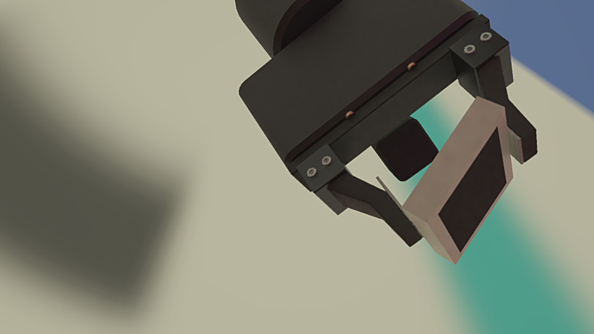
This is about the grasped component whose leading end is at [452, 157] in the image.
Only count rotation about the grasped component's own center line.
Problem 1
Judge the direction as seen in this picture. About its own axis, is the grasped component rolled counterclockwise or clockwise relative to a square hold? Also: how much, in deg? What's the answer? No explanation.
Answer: 20 degrees counterclockwise
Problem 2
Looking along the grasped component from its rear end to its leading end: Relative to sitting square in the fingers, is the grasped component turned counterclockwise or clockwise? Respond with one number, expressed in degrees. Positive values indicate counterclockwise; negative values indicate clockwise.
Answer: -20
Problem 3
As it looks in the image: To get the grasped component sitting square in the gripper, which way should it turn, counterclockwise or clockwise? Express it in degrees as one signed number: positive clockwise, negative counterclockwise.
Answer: 20
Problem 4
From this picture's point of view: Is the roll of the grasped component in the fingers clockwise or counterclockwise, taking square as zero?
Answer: Counterclockwise
